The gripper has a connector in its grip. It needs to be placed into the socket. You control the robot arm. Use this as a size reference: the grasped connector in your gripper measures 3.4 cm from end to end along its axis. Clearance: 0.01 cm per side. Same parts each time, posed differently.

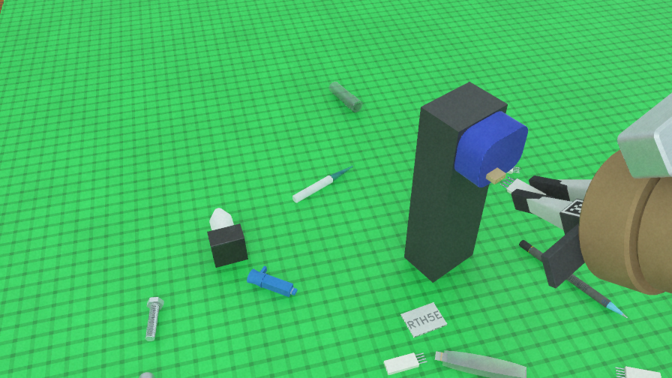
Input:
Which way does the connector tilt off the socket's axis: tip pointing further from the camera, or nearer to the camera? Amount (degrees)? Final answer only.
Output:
10 deg further
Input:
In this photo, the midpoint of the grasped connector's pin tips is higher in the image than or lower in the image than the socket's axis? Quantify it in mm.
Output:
1 mm higher
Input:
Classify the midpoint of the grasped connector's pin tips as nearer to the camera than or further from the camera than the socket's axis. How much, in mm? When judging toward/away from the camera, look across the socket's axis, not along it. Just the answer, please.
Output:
1 mm further
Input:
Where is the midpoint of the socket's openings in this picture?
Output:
[500, 179]

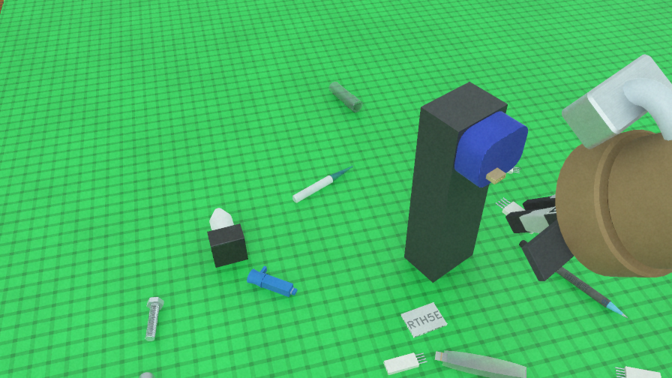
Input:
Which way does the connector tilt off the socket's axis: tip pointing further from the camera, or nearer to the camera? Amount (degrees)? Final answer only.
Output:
2 deg nearer
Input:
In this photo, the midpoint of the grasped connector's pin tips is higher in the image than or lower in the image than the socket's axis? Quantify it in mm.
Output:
13 mm lower
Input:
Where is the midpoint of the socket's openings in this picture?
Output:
[500, 179]

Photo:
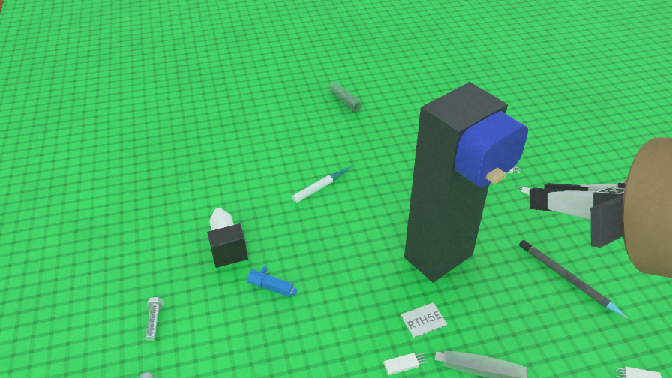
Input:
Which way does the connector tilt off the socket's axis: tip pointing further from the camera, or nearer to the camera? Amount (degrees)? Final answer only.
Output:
15 deg further
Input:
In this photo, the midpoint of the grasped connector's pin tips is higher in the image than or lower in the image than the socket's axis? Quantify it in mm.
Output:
3 mm higher
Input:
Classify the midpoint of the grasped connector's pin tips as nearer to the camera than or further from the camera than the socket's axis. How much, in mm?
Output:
6 mm further
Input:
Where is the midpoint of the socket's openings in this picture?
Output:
[500, 179]
